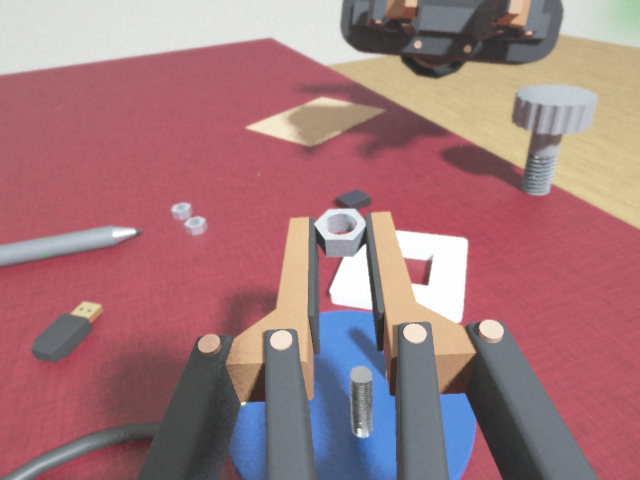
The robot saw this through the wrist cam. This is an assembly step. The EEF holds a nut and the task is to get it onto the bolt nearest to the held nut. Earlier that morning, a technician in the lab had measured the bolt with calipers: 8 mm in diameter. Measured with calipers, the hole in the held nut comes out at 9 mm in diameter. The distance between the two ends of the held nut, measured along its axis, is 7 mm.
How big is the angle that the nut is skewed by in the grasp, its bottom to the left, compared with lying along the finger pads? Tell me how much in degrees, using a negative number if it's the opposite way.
0

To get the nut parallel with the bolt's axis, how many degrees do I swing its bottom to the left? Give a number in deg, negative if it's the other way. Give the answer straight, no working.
1

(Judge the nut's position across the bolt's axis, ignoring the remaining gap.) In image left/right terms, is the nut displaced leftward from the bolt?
Yes

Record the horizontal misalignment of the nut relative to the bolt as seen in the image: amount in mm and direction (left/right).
5 mm left

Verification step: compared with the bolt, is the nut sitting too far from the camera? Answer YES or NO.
YES

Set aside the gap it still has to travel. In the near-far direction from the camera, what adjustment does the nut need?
Move it nearer the camera.

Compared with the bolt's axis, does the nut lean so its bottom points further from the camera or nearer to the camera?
Further
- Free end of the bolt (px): (361, 374)
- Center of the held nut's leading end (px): (341, 242)
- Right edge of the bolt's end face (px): (372, 374)
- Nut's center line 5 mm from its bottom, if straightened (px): (341, 227)
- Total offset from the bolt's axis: 5 mm
